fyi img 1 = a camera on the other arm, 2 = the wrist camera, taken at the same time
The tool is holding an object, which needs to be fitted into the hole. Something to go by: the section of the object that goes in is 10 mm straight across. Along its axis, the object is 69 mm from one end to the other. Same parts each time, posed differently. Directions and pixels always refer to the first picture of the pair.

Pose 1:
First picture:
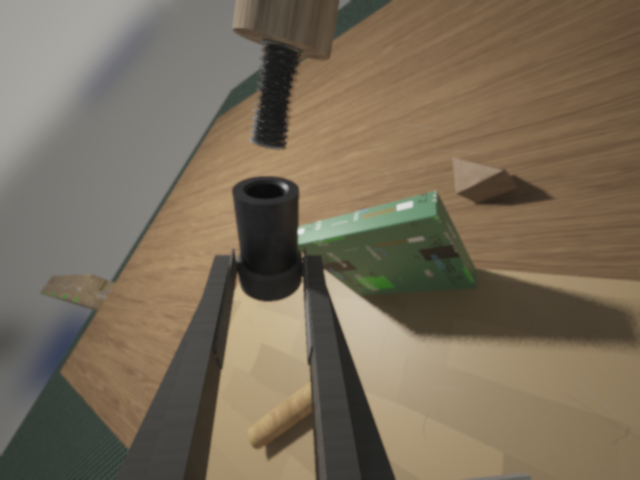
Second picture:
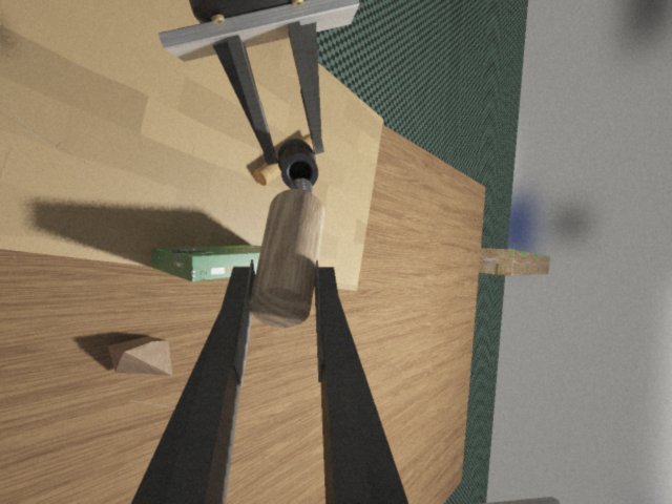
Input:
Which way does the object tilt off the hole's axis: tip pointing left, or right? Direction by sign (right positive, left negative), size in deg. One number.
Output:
-12

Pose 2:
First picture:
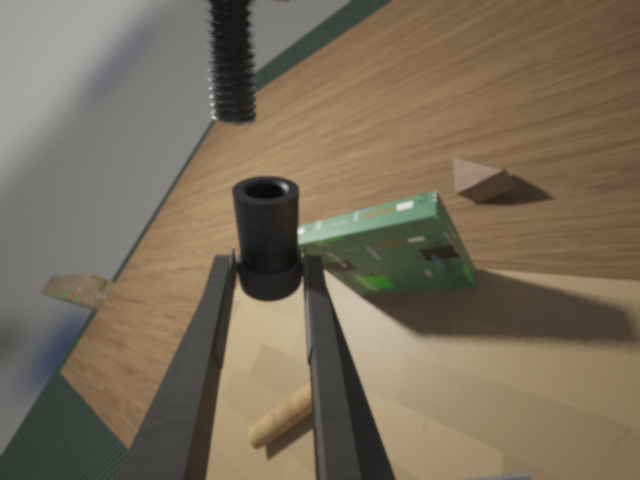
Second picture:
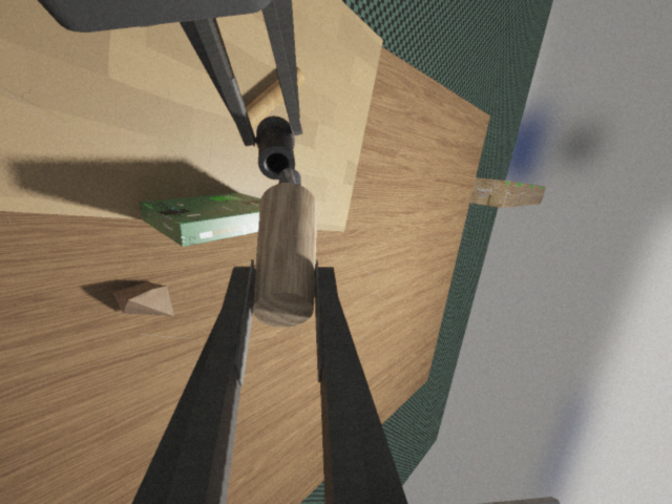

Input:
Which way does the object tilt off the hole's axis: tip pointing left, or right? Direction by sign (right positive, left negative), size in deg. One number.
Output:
-4

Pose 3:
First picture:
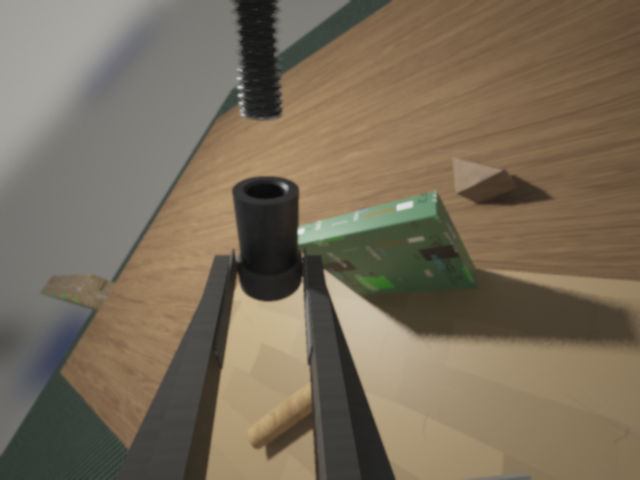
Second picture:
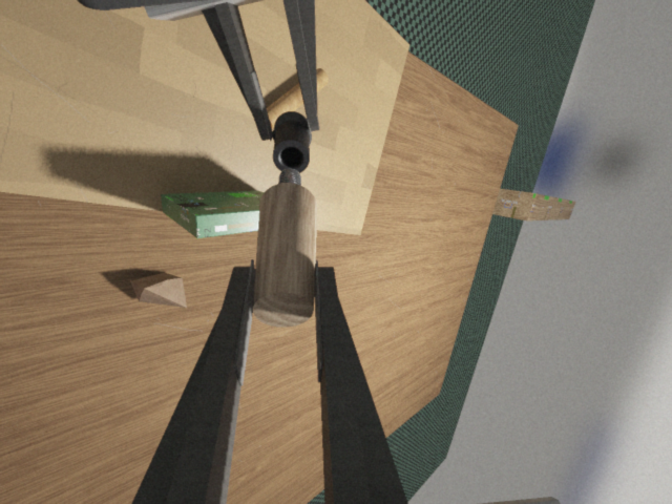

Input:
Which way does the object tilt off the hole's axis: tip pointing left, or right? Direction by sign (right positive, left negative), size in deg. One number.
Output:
0

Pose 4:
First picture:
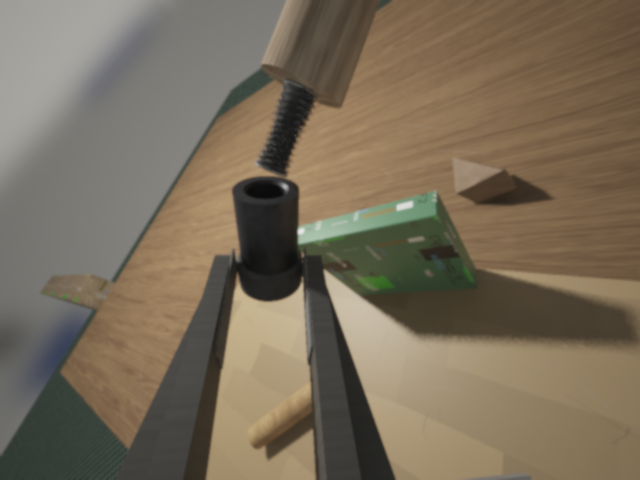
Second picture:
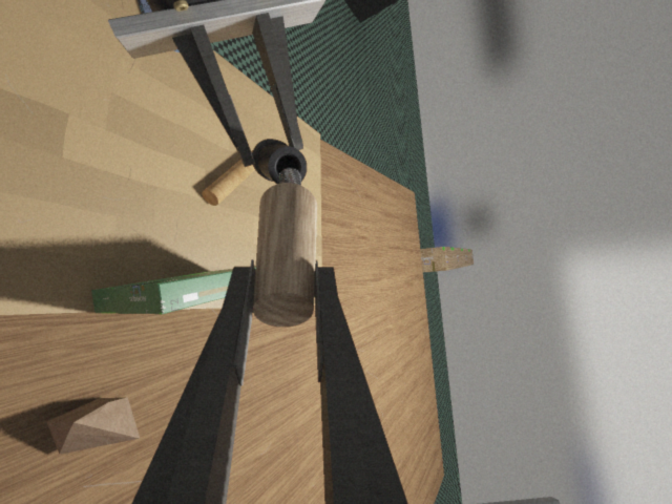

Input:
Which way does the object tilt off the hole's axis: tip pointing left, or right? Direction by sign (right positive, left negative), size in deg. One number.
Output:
-23
